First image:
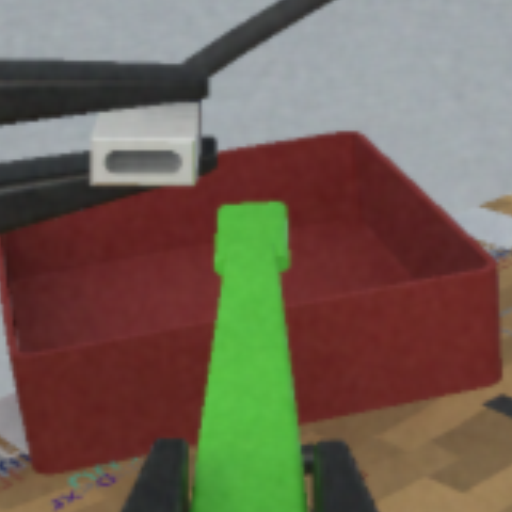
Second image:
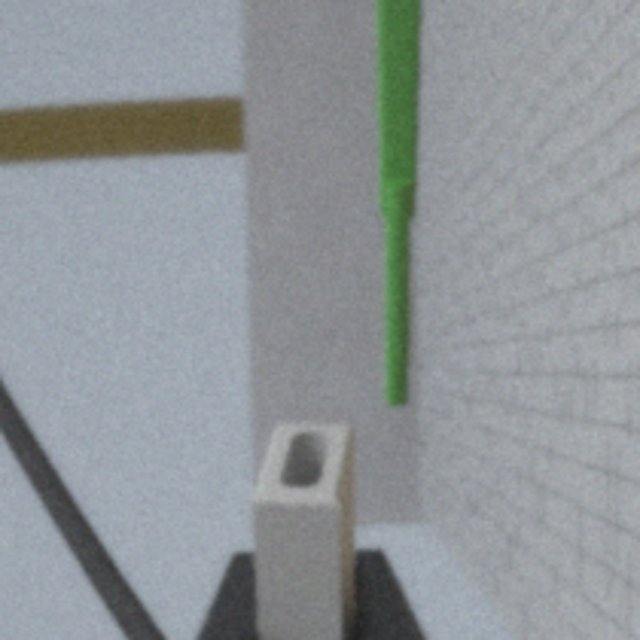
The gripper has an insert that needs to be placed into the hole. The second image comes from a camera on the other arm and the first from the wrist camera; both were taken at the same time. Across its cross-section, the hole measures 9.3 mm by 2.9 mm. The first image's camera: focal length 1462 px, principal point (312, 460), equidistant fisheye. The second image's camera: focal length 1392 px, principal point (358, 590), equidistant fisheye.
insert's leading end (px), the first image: (252, 209)
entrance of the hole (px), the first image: (142, 162)
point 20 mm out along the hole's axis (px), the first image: (129, 220)
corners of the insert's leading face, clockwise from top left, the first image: (220, 205), (283, 201), (284, 214), (221, 218)
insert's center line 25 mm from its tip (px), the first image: (251, 290)
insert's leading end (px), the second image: (396, 387)
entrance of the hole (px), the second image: (305, 458)
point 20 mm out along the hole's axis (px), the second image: (299, 190)
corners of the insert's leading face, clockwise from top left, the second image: (385, 369), (405, 369), (408, 406), (386, 406)
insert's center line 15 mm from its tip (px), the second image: (397, 207)
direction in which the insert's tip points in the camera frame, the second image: [0.00, 0.85, 0.53]
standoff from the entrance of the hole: 0.0002 m
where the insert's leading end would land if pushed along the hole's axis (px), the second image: (396, 389)
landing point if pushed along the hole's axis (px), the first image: (252, 209)
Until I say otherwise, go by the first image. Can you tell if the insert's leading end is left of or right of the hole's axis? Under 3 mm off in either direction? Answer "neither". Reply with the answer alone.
right
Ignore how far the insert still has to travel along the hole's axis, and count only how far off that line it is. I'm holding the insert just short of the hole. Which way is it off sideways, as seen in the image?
Right.
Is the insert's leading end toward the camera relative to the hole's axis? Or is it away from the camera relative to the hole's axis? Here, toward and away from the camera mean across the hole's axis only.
away
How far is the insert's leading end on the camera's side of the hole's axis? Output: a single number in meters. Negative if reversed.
-0.0043
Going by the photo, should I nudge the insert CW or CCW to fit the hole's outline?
Nudge it 4° CW.
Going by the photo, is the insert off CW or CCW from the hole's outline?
It's off 4° CCW.
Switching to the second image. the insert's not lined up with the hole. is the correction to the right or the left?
to the left
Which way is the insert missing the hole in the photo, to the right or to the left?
It's missing it to the right.
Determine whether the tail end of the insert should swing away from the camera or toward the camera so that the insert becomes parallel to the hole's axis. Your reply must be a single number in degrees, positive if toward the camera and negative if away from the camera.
0
